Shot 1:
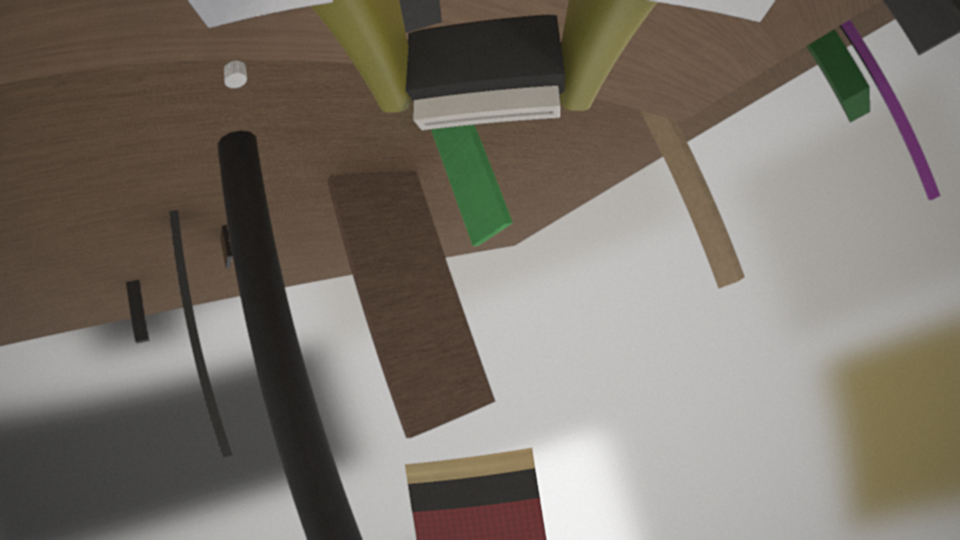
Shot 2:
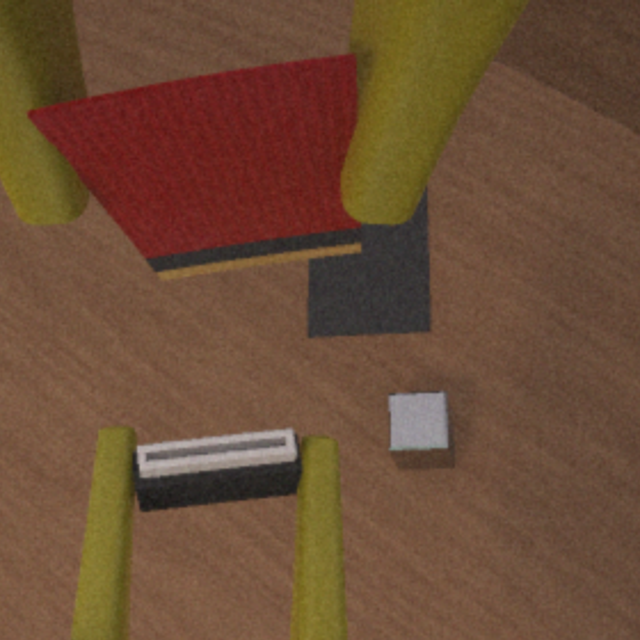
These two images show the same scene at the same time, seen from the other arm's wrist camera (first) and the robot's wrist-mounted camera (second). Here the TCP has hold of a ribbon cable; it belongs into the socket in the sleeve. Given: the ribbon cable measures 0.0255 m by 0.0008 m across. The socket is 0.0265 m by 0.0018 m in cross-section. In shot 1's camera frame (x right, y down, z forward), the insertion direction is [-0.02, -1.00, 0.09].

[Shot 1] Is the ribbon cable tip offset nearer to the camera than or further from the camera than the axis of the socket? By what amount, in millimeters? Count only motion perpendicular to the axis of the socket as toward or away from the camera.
0.7 mm further
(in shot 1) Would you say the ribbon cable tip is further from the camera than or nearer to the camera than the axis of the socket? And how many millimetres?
0.7 mm further
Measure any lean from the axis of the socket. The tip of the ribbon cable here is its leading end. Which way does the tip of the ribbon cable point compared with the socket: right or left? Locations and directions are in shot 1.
Left
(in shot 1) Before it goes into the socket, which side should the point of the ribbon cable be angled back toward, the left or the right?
It should be angled back toward the right.
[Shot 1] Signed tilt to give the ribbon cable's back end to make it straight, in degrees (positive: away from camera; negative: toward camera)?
+16°
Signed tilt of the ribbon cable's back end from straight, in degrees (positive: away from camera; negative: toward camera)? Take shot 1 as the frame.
-16°
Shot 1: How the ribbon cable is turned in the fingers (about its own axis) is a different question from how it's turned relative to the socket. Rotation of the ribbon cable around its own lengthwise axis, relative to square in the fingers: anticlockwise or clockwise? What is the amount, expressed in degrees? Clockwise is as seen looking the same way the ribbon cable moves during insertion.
7° anticlockwise
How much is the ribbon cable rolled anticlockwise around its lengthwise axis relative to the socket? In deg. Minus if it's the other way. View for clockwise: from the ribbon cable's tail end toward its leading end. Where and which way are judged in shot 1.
-1
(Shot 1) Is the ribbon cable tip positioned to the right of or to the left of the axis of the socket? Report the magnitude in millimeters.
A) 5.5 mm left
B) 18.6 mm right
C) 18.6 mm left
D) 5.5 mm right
A
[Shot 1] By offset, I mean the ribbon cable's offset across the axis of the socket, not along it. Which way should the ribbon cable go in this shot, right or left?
It should go right.
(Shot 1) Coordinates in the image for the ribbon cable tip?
(467, 457)
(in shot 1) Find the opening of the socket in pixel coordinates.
(487, 118)
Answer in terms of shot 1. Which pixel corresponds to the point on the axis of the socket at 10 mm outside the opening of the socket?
(488, 164)
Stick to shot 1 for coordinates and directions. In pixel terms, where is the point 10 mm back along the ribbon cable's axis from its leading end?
(474, 506)
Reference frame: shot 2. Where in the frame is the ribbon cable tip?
(260, 262)
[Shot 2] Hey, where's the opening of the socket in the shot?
(216, 448)
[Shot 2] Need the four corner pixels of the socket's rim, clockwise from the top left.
(145, 451), (286, 436), (287, 444), (146, 460)
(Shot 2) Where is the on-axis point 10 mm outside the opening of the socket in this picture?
(216, 428)
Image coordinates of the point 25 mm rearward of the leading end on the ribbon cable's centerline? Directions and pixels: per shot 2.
(235, 198)
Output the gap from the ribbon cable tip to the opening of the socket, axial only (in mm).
66.9
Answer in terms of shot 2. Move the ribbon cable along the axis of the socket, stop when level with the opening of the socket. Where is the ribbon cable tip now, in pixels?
(246, 446)
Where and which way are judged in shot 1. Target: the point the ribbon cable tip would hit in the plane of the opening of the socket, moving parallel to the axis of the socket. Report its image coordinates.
(459, 120)
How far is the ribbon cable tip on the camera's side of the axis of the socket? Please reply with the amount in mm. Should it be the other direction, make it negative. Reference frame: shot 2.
-0.6
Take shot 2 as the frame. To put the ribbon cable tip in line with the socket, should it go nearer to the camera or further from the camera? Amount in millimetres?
0.6 mm nearer
